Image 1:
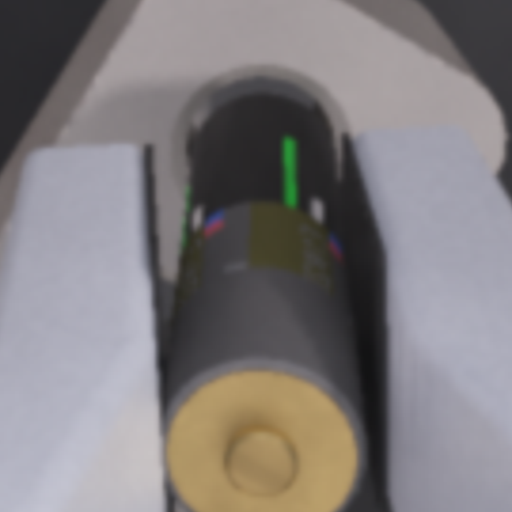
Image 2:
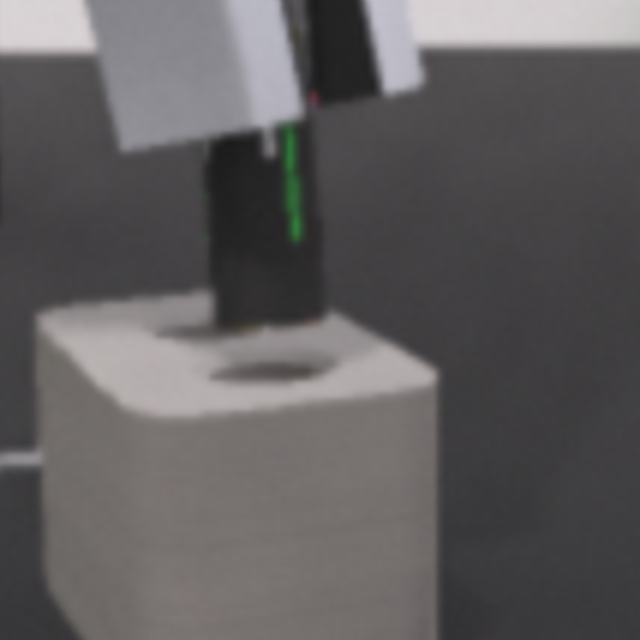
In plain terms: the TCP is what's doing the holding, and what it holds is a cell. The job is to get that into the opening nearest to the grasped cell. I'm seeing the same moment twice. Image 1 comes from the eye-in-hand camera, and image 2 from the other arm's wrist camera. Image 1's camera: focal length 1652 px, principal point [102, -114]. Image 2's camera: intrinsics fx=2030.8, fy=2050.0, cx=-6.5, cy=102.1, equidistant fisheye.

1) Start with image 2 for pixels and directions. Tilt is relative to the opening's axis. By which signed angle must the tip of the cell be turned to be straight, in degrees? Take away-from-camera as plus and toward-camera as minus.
+7°
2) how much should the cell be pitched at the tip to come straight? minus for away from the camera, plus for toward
-7°
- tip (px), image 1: [264, 160]
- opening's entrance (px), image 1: [261, 153]
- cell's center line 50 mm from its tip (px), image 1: [261, 455]
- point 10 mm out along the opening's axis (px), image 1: [268, 185]
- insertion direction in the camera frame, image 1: [0.04, -0.14, 0.99]
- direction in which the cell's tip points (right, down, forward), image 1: [0.10, -0.24, 0.97]
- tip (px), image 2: [271, 323]
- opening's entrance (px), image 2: [265, 365]
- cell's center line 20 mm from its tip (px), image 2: [259, 162]
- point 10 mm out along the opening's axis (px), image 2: [263, 286]
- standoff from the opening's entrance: 5 mm
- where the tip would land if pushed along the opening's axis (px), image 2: [272, 365]
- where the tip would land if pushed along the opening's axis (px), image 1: [261, 144]
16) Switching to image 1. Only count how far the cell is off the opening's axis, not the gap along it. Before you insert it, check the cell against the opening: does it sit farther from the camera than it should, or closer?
Closer
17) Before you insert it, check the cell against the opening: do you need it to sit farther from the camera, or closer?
Farther
